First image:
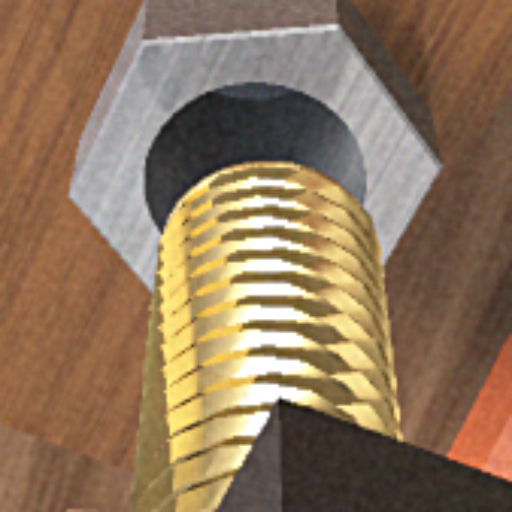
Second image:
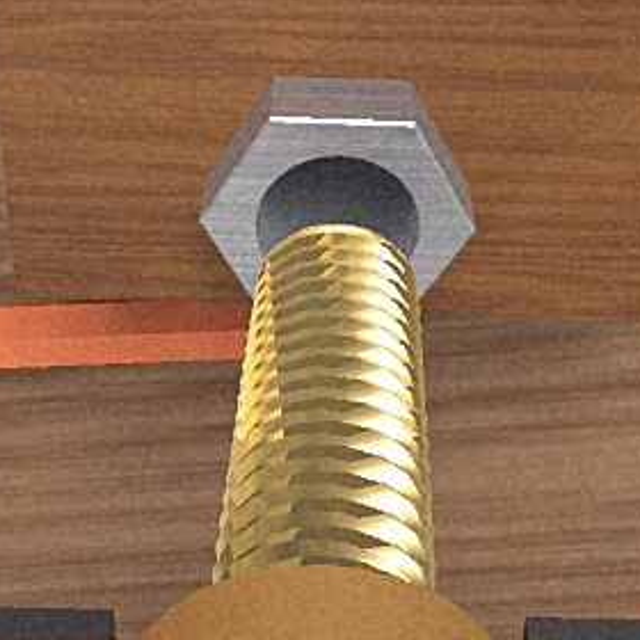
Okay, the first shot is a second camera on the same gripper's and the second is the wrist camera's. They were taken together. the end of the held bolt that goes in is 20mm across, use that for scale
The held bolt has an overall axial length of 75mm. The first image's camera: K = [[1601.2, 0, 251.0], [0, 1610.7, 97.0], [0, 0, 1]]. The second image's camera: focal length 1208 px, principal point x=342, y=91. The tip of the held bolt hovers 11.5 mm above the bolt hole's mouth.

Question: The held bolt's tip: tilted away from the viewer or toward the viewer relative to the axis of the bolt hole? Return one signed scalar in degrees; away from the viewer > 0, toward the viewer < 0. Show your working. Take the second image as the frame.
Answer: Tip at x=336, y=288
30 mm back along its center line: x=329, y=467
If it were straight, that would be at x=334, y=467
The difference has a component of 0.0 px away from the viewer
At about 7.66 px/mm, that's 0.0 / 7.66 = 0.0 mm
Its tail end leans asin(0.0 / 30) = 0° that way
So: 0
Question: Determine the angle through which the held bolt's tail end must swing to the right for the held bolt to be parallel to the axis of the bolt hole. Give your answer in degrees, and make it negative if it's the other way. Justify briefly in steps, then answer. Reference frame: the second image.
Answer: Tip at x=336, y=288
30 mm back along its center line: x=329, y=467
If it were straight, that would be at x=334, y=467
The difference has a component of 5.5 px to the left
At about 10.12 px/mm, that's 5.5 / 10.12 = 0.5 mm
Its tail end leans asin(0.5 / 30) = 1° that way, so its tip points to the right
So: +1
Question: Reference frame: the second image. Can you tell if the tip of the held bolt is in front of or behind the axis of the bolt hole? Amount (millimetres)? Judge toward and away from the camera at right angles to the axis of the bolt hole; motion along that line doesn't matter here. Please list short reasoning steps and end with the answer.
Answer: The second image: tip at x=336, y=288, bolt hole at x=337, y=227
The first image: tip at x=268, y=252, bolt hole at x=254, y=183
Let g be the gap along the axis, d the offset away from the second image's camera, and s the offset to the right in the second image
s ≈ 0.0 mm
In the second image it looks 7.3 mm out along the axis: 0.54 g + 0.84 d = 7.3
In the first image it looks 1.2 mm across the axis (right is positive): 0.92 d + 0.4 s = 1.2
Solving: g = 11.5 mm, d = 1.3 mm
So: Behind, 1.3 mm
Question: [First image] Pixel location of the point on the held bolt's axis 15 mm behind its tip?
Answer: x=269, y=354
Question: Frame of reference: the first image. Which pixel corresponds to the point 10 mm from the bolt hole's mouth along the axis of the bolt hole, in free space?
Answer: x=255, y=238
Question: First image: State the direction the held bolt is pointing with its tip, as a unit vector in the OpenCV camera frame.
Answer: [0.01, -0.46, 0.89]
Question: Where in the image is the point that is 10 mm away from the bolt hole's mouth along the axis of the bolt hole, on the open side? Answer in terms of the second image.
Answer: x=337, y=272
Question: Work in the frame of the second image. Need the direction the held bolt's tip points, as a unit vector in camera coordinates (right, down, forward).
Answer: [0.02, -0.44, 0.90]
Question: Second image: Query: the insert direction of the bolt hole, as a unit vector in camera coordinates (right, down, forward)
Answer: [0.00, -0.44, 0.90]
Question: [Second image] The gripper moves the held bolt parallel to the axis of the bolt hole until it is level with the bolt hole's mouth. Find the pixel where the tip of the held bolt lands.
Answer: x=337, y=236
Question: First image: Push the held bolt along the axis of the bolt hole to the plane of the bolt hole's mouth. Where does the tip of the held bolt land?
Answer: x=267, y=188
